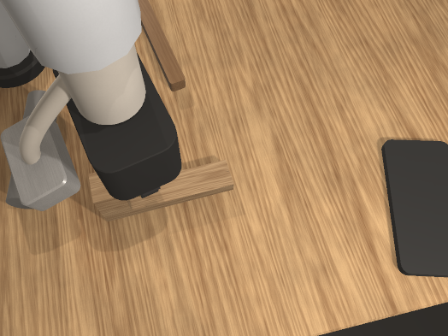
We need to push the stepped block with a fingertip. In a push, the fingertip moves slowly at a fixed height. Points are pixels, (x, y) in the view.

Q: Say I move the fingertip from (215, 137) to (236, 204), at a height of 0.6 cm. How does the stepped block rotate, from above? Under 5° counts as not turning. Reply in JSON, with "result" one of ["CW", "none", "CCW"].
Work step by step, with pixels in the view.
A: In the view, it goes mostly down.
The center of mass is at (146, 191). Projected to the push's height, it's at (148, 195).
The push's line passes right of the center of mass.
Pushing down, right of the center of mass, turns it clockwise.
Answer: {"result": "CW"}
